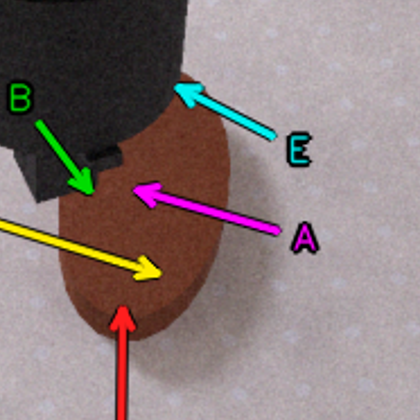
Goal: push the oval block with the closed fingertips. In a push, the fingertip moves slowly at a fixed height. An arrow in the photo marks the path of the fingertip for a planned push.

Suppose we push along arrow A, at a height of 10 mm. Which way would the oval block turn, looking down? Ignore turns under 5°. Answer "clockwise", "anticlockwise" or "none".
none

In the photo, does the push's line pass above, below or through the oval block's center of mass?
Through it

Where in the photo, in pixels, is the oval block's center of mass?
[144, 195]

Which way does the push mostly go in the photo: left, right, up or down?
left
